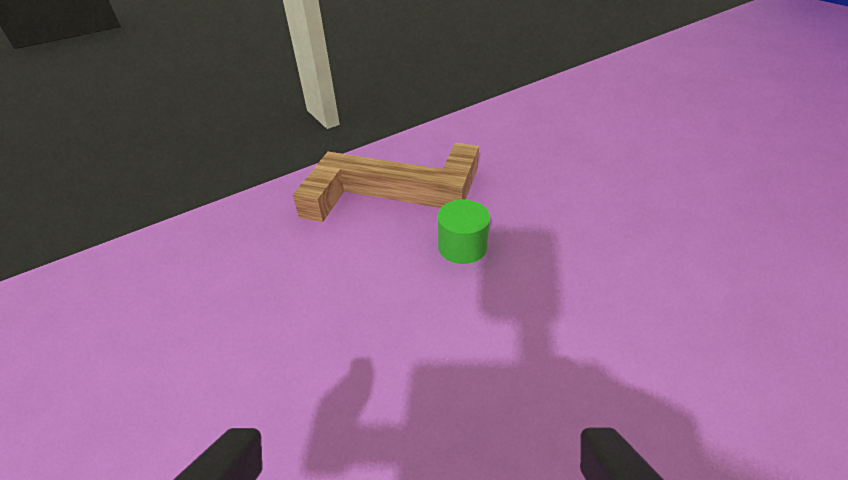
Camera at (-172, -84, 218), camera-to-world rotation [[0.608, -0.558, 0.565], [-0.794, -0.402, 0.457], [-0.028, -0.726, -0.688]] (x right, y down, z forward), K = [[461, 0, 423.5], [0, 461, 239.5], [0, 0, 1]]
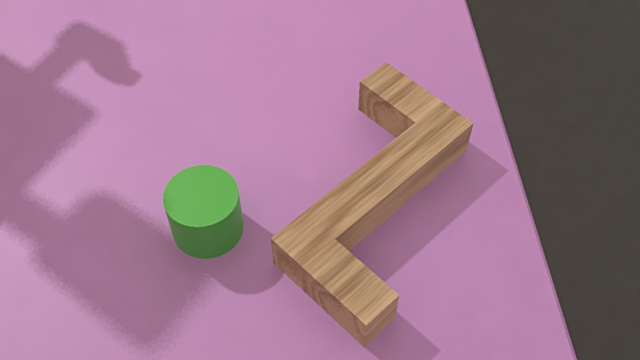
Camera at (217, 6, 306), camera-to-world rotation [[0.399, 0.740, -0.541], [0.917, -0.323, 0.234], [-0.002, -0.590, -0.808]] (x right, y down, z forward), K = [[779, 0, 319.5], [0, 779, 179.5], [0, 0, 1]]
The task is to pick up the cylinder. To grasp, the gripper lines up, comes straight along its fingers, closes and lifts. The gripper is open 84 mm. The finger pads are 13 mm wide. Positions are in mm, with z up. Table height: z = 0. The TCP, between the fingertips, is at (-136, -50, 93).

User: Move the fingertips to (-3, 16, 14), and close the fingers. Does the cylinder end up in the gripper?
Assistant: No.

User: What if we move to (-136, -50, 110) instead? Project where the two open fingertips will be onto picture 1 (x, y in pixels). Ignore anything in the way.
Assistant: (243, 423) and (594, 423)

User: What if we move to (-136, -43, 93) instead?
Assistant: (245, 436) and (554, 436)
